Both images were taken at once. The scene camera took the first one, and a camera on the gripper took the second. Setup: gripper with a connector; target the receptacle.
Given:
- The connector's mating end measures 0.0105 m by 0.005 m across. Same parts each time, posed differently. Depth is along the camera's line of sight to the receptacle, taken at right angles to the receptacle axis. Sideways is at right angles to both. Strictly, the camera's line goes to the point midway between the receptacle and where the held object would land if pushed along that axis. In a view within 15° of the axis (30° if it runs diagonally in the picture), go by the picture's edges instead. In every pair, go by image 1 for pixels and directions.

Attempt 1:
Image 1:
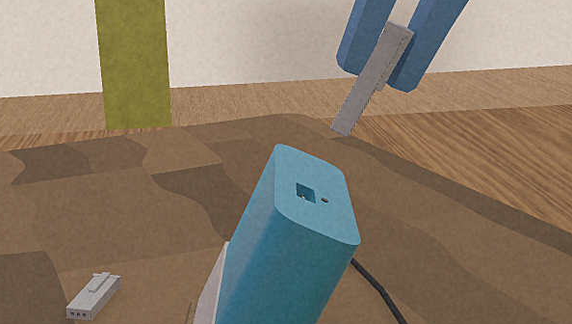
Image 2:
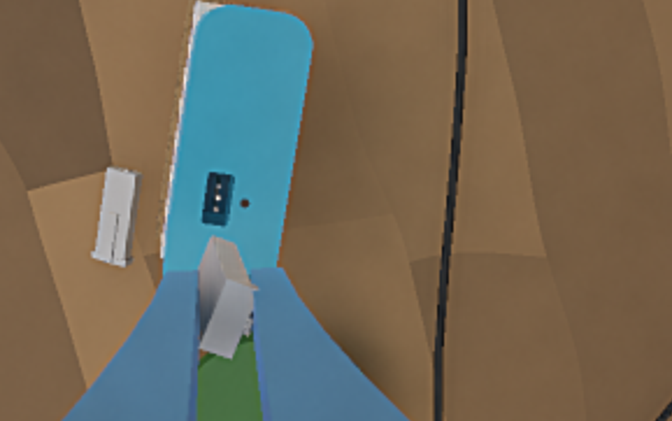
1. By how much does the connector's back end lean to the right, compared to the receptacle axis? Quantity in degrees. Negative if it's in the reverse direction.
3
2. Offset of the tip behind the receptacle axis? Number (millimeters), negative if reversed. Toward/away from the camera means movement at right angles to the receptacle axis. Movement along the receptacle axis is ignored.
-7.8
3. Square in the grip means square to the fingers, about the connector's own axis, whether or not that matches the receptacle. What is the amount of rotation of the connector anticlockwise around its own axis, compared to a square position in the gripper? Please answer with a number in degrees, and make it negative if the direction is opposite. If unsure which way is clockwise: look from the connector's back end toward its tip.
-24
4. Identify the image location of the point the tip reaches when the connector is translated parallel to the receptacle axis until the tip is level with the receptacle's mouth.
(304, 201)
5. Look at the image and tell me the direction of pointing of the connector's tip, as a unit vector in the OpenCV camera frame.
[-0.40, 0.84, 0.36]
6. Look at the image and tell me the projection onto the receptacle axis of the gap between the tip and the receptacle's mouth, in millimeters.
21.6

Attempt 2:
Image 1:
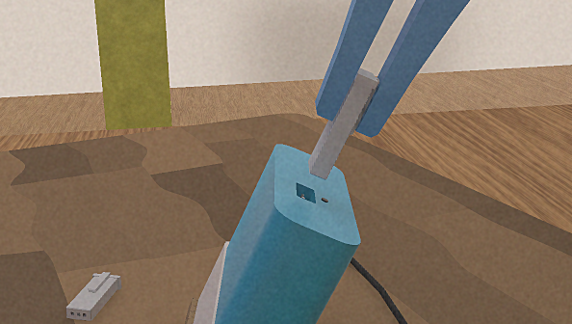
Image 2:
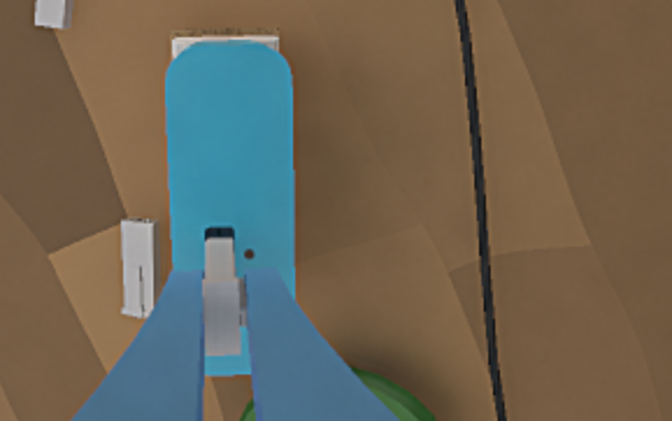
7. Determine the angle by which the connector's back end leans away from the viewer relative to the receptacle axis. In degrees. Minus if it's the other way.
0
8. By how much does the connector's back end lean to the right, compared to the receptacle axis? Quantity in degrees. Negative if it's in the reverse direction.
0
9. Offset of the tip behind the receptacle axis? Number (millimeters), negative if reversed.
0.0
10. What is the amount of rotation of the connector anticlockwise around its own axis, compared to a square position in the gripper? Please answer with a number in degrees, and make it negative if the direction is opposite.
0
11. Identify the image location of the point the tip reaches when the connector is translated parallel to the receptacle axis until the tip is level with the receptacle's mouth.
(305, 192)
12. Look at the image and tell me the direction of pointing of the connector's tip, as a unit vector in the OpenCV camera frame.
[-0.36, 0.86, 0.36]
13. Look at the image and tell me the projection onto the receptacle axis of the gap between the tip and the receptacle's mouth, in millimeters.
7.0

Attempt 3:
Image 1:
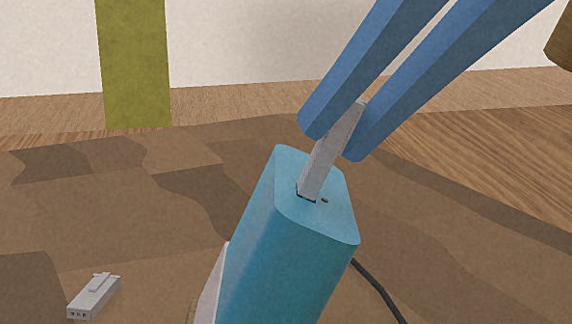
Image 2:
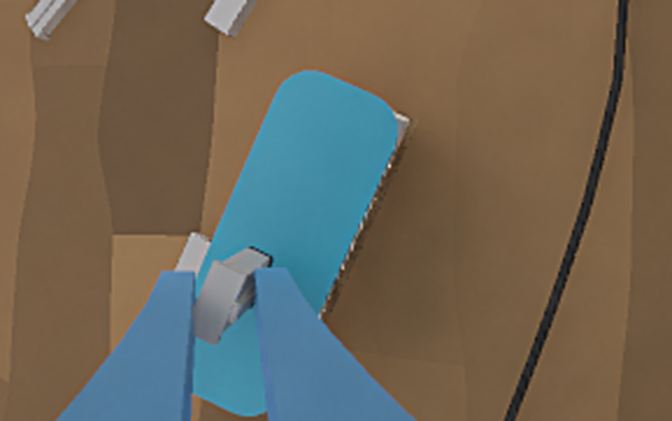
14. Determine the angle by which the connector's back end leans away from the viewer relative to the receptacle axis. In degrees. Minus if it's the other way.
0
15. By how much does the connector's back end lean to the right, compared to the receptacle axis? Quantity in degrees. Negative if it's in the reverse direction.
0
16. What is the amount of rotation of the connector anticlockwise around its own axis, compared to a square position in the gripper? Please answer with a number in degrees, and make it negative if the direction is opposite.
-26
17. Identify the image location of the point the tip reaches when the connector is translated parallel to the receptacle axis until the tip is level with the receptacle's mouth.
(304, 192)
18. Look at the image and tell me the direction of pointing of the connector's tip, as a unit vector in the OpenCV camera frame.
[-0.36, 0.86, 0.36]
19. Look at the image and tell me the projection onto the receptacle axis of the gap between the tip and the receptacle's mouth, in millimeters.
0.2

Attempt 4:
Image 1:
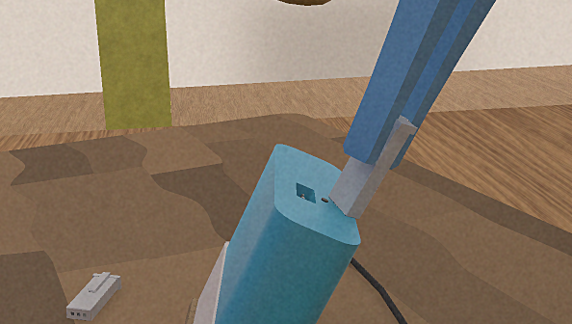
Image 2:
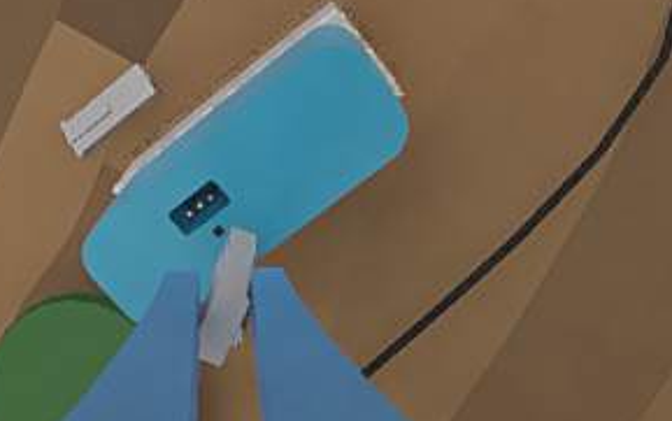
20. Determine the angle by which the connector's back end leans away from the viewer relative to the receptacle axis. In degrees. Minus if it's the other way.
-1
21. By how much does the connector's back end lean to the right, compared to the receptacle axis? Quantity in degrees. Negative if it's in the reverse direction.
2
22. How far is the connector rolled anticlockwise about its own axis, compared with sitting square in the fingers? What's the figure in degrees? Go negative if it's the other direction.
-23
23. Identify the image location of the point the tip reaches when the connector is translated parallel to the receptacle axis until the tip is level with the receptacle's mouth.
(342, 209)
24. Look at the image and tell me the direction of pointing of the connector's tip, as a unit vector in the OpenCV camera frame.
[-0.39, 0.84, 0.39]
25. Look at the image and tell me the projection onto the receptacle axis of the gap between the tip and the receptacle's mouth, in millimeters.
0.4

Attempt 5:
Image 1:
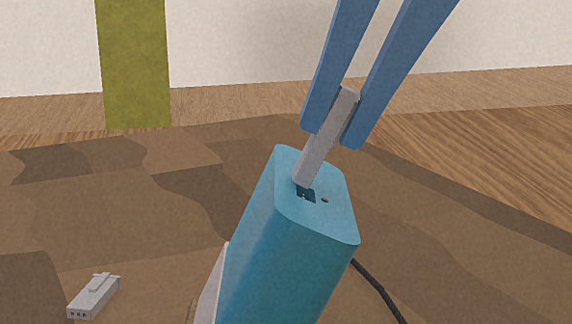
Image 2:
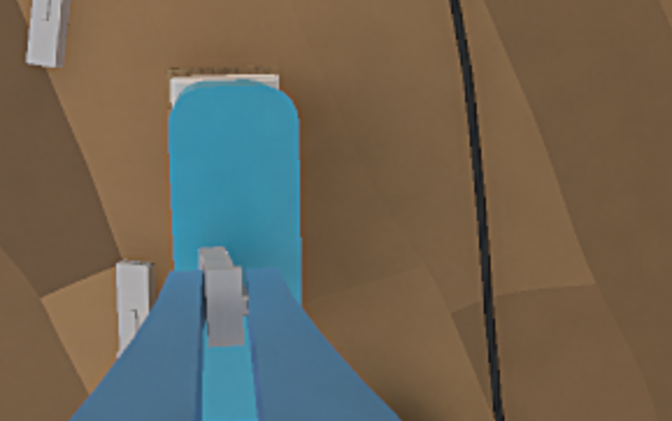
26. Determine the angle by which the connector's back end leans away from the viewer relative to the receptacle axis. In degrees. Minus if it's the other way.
5
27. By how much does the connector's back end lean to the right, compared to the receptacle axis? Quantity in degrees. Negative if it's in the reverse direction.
2
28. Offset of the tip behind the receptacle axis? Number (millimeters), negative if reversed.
5.0
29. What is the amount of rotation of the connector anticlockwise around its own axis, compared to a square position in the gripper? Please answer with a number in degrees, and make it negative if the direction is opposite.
0
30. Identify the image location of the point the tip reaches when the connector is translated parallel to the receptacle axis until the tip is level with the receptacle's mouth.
(297, 183)
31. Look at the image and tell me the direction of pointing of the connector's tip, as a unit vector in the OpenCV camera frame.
[-0.41, 0.86, 0.28]
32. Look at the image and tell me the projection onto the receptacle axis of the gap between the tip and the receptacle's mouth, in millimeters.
0.6
